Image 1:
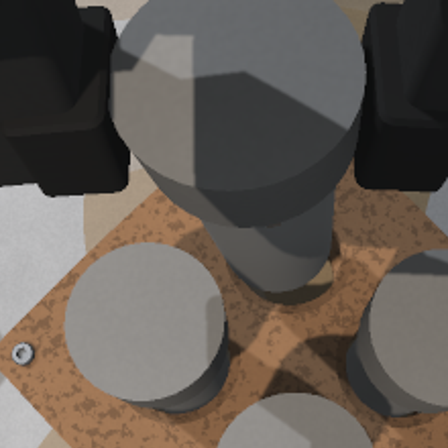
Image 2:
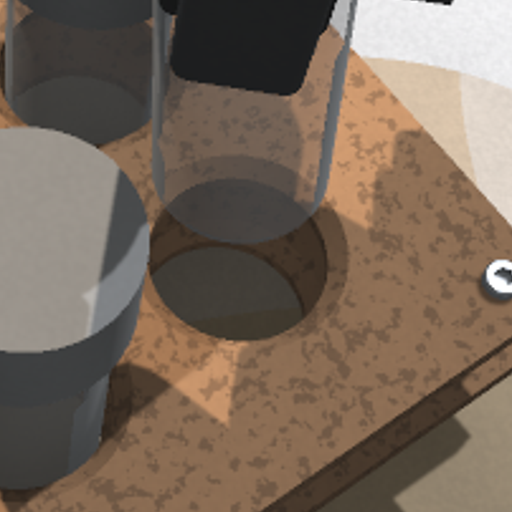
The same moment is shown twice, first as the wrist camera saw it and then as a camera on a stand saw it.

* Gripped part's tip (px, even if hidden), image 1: (277, 240)
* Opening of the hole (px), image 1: (289, 251)
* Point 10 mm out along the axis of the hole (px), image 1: (291, 235)
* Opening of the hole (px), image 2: (239, 250)
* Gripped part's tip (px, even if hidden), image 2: (239, 173)
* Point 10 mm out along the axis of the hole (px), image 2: (250, 208)
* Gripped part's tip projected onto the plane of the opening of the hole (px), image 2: (225, 227)
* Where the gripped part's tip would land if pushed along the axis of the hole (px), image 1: (275, 260)
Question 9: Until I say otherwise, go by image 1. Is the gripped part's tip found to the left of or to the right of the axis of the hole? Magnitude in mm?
Left, 2.3 mm
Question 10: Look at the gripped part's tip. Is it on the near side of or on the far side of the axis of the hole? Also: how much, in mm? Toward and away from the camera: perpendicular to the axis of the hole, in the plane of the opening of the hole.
Near side, 2.0 mm
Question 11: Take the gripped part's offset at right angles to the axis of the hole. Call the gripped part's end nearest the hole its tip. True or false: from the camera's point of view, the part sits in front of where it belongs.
True
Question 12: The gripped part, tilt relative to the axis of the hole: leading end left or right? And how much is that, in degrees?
Right, 4°
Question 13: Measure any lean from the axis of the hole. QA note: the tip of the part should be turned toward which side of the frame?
Left
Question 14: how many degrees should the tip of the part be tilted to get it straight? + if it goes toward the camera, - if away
+5°
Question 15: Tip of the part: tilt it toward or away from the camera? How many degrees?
Toward, 5°
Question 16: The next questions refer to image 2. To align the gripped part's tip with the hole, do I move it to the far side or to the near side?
Near side
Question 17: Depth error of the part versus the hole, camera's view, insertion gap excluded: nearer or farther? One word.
farther
